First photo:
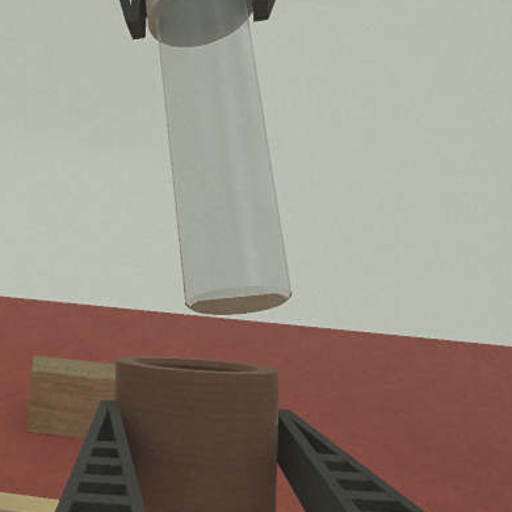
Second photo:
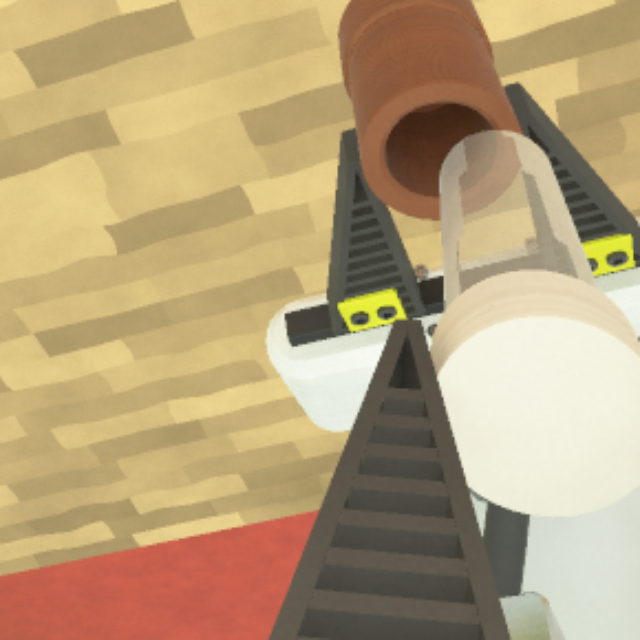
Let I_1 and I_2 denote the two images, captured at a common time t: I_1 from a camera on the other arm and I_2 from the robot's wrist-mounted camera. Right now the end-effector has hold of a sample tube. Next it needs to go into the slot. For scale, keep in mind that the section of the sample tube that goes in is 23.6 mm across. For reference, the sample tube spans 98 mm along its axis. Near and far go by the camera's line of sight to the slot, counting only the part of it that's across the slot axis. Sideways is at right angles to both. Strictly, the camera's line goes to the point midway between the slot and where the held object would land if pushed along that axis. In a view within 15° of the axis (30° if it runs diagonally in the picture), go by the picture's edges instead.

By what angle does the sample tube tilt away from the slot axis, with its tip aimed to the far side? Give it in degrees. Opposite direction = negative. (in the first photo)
-14
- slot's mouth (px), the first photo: (194, 364)
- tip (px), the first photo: (237, 304)
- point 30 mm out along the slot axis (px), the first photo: (197, 239)
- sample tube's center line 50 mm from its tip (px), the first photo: (213, 119)
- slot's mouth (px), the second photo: (441, 154)
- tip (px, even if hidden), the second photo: (495, 181)
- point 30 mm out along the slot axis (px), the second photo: (462, 227)
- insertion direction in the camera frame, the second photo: [0.10, -0.47, 0.88]
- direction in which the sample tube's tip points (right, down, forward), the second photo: [0.24, -0.24, 0.94]
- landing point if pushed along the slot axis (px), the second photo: (483, 146)
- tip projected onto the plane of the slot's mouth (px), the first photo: (236, 366)
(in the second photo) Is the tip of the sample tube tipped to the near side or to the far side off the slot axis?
far side
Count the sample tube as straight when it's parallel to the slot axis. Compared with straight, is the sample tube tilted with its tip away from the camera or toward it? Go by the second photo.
It's tilted with its tip away from the camera.
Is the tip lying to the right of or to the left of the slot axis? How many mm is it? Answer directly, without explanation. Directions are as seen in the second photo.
right, 9.4 mm
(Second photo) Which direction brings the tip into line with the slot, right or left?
left
